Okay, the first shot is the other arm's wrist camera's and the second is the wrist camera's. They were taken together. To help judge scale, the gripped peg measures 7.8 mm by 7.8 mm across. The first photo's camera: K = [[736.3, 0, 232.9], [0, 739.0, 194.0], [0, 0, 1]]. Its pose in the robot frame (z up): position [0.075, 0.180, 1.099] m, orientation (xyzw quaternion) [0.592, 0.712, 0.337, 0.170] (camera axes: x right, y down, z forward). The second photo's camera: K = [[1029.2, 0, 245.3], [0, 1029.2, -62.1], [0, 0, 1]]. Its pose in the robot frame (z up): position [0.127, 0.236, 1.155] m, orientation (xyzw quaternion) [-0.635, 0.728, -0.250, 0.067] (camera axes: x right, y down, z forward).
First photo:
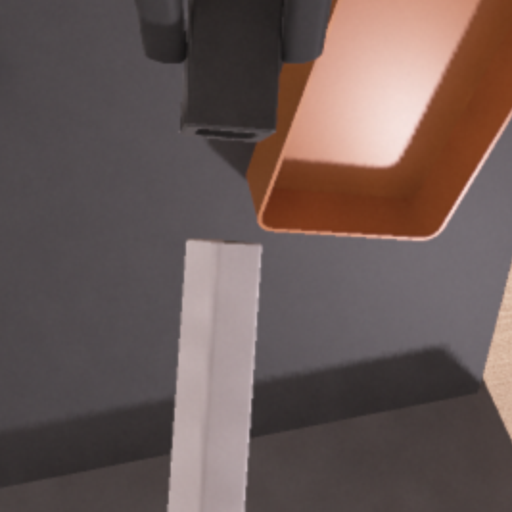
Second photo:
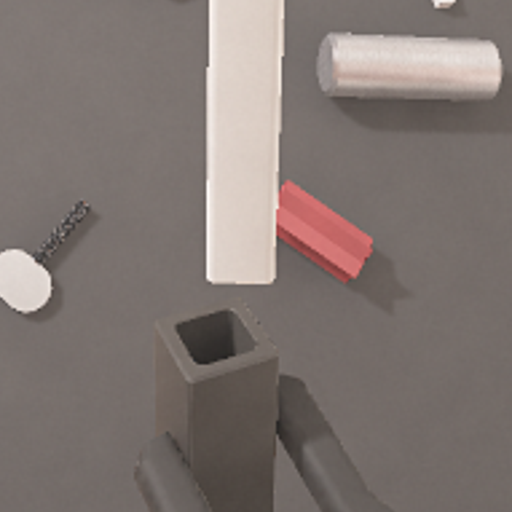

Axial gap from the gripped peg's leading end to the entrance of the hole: 14.9 mm
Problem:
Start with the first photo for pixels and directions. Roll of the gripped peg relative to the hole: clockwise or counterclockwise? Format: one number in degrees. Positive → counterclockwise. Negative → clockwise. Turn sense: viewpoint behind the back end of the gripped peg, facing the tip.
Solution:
-26
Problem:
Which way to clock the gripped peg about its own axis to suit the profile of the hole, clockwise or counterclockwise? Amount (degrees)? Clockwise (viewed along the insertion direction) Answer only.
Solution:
Counterclockwise, 26 degrees
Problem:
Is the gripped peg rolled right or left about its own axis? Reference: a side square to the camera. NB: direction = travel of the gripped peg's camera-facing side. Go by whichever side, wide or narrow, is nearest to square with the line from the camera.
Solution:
Right
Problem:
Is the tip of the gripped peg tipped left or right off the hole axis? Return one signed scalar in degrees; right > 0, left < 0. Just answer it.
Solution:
0
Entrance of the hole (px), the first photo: (225, 134)
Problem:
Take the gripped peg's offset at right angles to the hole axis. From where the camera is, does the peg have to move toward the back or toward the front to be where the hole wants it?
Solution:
back
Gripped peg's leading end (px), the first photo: (224, 241)
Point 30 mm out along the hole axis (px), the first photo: (212, 347)
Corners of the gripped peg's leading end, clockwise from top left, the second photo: (208, 243), (273, 245), (274, 285), (205, 283)
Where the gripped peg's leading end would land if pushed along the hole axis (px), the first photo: (231, 129)
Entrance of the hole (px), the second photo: (215, 335)
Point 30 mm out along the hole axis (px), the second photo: (218, 124)
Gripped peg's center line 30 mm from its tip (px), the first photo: (208, 469)
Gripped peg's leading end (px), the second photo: (240, 264)
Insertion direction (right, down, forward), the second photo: [-0.02, 0.95, 0.31]
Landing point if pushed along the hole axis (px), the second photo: (238, 368)
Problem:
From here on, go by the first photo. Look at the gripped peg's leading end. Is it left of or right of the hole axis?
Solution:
Right
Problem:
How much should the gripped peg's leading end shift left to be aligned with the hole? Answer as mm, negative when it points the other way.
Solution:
+0.7
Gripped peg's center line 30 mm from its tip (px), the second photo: (246, 26)
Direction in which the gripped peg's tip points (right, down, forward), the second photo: [-0.02, 0.95, 0.30]
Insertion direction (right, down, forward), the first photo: [0.06, -1.00, 0.04]
